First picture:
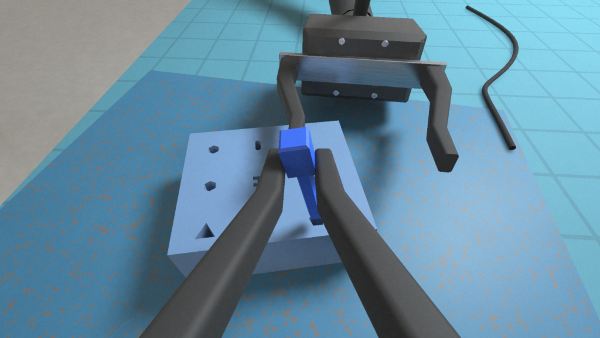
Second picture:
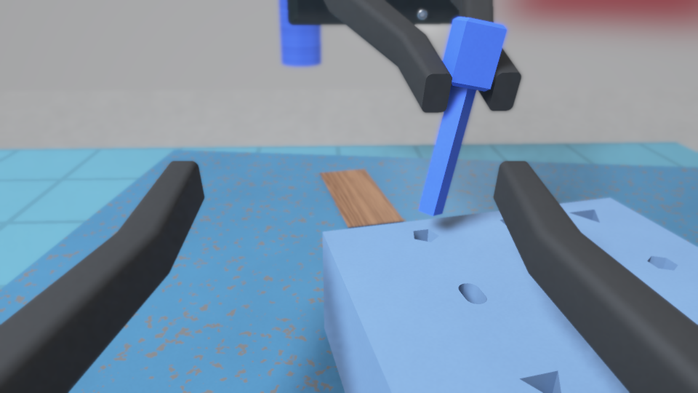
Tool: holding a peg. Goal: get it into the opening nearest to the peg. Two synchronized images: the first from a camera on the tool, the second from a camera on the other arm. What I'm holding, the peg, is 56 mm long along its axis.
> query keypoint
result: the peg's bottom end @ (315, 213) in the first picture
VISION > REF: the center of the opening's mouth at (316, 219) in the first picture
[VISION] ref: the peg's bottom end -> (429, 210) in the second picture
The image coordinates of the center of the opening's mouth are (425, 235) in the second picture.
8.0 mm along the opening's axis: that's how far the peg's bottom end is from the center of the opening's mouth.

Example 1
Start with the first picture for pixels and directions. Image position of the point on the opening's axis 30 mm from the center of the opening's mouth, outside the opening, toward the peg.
(319, 185)

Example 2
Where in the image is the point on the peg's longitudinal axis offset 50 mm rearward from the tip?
(296, 148)

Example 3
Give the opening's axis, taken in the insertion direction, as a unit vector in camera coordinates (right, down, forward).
[0.00, 0.66, 0.75]

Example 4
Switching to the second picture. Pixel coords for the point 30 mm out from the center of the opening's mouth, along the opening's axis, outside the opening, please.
(432, 144)

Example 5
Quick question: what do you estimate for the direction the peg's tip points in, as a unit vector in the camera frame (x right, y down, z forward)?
[-0.19, 0.92, 0.35]

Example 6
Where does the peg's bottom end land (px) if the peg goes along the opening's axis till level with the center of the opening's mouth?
(427, 233)

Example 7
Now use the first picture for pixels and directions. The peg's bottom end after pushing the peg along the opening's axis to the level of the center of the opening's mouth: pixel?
(314, 221)

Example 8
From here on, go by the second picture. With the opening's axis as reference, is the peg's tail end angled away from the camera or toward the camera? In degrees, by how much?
away, 6°

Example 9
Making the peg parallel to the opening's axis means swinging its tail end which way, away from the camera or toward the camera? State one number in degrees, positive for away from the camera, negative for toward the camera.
-6

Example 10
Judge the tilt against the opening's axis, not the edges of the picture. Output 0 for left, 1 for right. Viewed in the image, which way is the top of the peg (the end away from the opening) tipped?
1

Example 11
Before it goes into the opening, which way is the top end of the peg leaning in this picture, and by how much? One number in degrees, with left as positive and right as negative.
-10°

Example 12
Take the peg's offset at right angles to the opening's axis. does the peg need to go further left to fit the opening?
yes

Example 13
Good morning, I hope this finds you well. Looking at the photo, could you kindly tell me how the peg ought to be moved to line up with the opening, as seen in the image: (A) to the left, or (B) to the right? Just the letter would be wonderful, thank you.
A

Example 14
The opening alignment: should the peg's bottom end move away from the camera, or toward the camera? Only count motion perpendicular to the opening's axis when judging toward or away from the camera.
toward

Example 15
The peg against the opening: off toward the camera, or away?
away
